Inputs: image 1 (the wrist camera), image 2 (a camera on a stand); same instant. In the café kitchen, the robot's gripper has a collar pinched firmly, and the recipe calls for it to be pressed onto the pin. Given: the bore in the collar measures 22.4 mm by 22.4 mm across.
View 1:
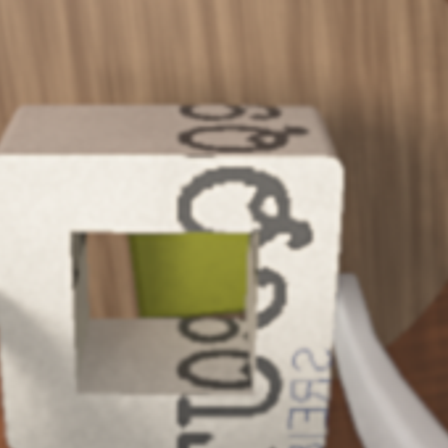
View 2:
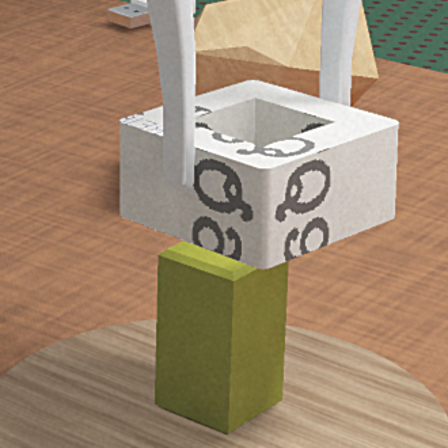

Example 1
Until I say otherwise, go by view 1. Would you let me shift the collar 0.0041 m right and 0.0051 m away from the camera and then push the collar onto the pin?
No. Tilt the collar's back end 2.0° toward the camera, pivoting on its leading end. Twist it 6.8° counterclockwise, as seen from its back end. Then make that move, and slide it straight on.
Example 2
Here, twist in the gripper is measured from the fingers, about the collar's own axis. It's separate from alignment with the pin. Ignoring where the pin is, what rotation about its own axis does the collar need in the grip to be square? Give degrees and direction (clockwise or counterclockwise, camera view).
2.2° clockwise
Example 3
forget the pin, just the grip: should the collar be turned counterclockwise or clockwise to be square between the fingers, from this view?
clockwise
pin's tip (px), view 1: (196,260)
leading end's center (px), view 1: (167,247)
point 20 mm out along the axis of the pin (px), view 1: (199,319)
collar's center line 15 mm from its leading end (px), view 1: (165,295)
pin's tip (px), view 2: (224,247)
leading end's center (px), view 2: (257,216)
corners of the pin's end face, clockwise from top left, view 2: (166,248), (215,224), (280,246), (232,271)
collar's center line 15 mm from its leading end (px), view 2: (258,147)
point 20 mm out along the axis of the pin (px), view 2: (227,157)
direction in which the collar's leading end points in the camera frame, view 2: [0.00, 0.96, 0.28]
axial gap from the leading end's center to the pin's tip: 0.0073 m
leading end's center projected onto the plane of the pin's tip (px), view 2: (255,249)
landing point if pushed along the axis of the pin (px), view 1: (168,228)
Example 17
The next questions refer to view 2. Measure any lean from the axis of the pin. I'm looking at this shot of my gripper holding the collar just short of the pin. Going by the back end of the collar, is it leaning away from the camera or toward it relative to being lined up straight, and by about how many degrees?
Away from the camera, 1.8°
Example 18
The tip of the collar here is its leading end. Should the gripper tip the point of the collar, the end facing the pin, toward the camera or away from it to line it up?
Away from it
